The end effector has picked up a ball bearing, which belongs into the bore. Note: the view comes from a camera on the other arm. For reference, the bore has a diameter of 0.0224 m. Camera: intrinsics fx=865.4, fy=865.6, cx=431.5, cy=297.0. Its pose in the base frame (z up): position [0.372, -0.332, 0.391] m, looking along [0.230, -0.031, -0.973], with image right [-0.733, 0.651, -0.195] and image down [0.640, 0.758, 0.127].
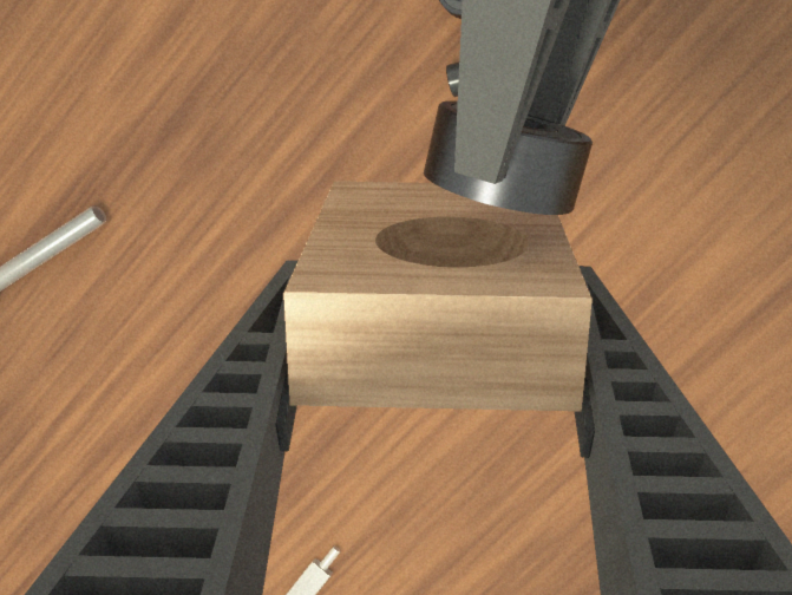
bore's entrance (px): (452,239)
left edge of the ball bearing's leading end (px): (423,172)
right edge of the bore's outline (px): (528,242)
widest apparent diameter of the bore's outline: 154 px
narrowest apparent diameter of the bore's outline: 50 px
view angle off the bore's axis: 71°
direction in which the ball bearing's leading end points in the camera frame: [-0.22, 0.92, 0.33]

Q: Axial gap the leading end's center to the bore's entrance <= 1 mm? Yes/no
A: no
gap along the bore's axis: 8 mm
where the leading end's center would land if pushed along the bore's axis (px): (495,246)

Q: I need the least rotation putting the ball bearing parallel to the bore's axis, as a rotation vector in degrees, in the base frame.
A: [-2, 6, 11]

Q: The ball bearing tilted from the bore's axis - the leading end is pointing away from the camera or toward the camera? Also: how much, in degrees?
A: toward, 4°

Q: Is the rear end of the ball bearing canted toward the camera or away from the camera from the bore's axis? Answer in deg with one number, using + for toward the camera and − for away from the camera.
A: -4

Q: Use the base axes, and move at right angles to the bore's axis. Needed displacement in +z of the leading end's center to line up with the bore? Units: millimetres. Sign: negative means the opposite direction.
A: -1

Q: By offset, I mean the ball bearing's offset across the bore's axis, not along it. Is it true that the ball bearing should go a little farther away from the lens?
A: Yes

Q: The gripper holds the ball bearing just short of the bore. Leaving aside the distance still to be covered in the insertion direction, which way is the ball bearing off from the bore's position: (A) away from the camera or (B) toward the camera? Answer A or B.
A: B

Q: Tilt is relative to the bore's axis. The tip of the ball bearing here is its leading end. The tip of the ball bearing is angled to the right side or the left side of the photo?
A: It is angled to the left side.
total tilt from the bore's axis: 12°
